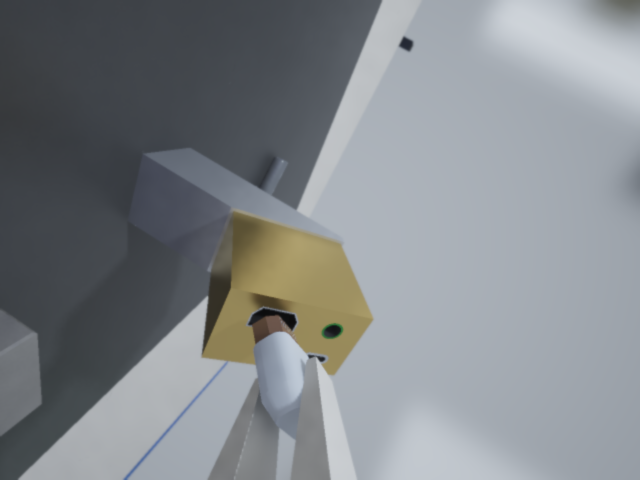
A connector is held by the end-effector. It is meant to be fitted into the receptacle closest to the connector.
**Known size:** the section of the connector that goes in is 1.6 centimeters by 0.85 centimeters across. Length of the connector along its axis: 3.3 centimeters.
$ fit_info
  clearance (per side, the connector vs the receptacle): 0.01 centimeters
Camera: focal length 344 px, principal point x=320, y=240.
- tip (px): x=275, y=331
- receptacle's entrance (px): x=274, y=320
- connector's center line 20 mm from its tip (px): x=288, y=381
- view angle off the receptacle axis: 46°
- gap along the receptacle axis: 5 mm
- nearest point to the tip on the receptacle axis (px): x=275, y=331
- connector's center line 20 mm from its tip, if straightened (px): x=281, y=384
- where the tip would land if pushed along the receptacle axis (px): x=274, y=320
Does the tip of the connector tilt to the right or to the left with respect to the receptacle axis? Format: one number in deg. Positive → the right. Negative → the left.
-6
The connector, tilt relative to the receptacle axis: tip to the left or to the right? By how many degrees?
6° left
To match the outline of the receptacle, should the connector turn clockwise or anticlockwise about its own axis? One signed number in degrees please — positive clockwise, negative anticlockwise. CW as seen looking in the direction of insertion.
-38
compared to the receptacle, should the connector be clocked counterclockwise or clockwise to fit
counterclockwise
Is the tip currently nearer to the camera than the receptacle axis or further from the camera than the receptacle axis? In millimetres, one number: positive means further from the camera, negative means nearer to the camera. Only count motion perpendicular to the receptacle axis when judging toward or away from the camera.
0
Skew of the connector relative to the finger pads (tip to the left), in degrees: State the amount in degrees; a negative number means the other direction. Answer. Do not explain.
13
